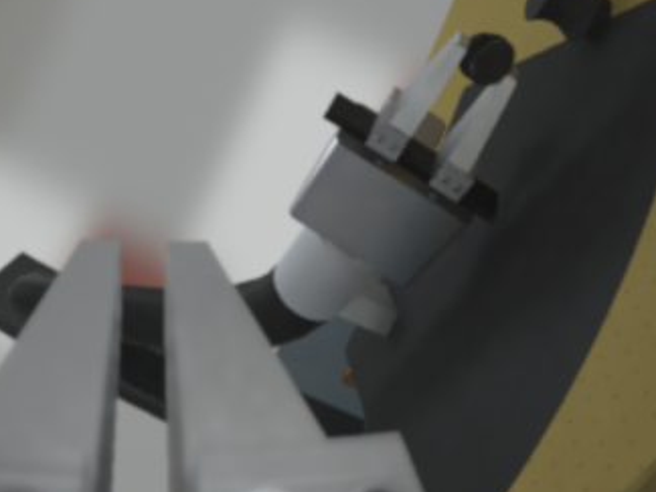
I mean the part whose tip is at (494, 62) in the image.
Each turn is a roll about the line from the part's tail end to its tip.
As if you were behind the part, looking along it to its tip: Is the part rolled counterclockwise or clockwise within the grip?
counterclockwise
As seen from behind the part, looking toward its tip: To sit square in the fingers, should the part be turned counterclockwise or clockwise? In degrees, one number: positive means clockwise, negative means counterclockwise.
20
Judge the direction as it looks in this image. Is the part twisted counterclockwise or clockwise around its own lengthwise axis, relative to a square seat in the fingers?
clockwise
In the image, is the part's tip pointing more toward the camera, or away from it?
toward
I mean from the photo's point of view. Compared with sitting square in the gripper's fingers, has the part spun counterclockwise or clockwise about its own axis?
clockwise
